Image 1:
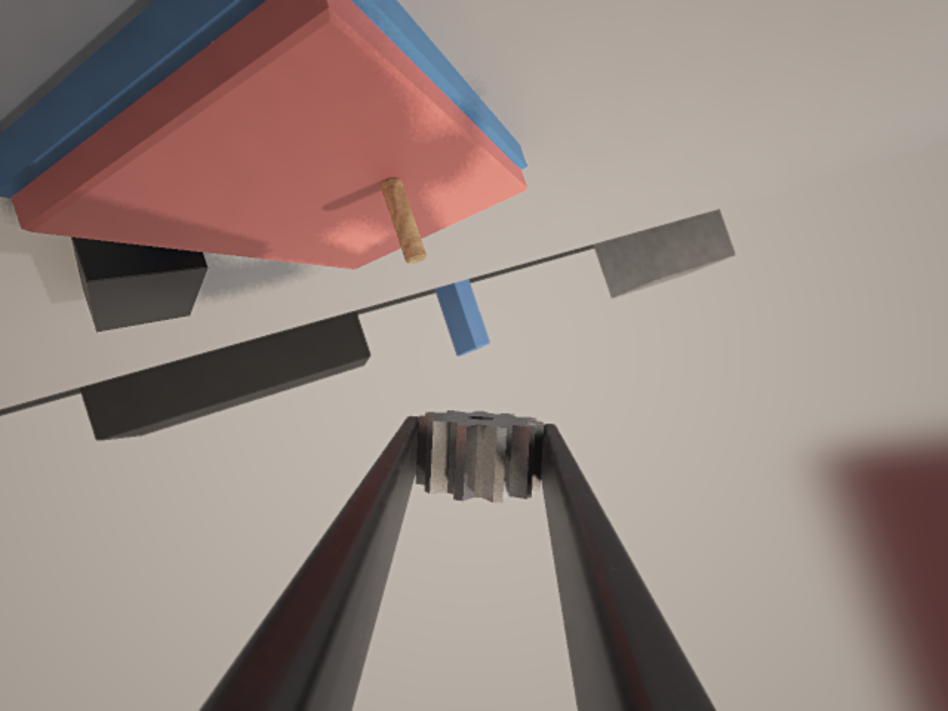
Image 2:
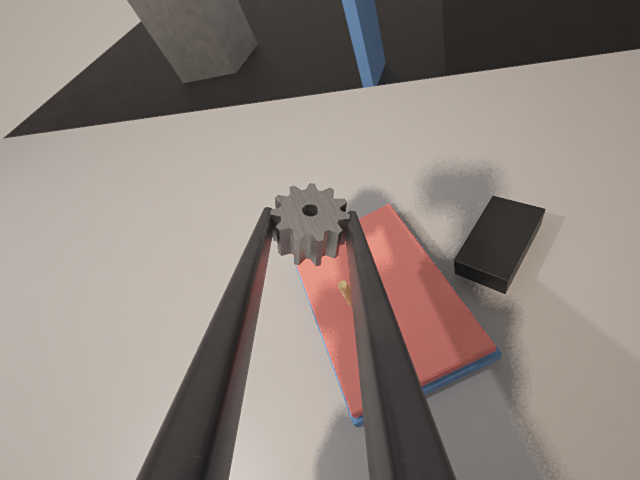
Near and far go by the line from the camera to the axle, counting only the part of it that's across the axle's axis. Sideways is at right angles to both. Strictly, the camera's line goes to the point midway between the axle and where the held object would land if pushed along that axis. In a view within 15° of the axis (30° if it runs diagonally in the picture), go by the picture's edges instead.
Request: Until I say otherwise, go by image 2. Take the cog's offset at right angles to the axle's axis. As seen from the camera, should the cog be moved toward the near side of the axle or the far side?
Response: near
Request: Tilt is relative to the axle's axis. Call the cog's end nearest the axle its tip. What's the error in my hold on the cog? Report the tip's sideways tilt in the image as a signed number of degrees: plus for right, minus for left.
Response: -20°
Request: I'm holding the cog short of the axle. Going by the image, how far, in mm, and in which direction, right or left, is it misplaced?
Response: 2 mm, left
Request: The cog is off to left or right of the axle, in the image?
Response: Left
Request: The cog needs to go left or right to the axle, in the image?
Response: Right
